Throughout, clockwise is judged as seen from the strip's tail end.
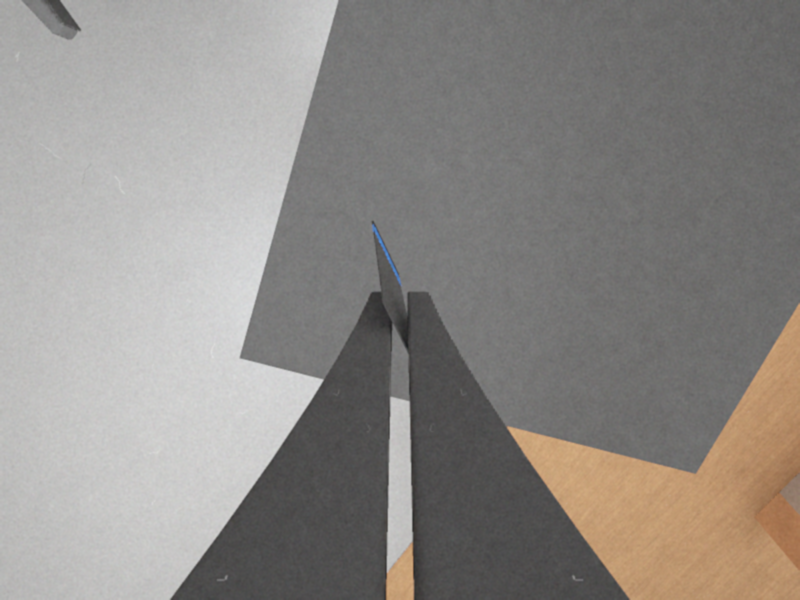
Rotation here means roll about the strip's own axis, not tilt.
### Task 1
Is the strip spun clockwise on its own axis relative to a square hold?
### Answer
No
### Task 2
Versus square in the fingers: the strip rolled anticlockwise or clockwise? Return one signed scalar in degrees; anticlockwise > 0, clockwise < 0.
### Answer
24
